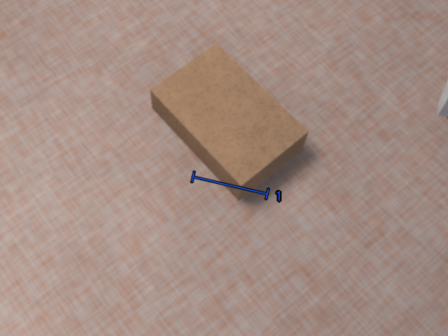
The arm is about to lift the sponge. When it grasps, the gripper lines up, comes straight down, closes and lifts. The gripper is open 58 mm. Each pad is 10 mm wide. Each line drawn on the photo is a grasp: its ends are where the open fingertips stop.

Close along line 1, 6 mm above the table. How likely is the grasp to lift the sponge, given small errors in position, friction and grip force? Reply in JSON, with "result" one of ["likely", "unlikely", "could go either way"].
{"result": "unlikely"}
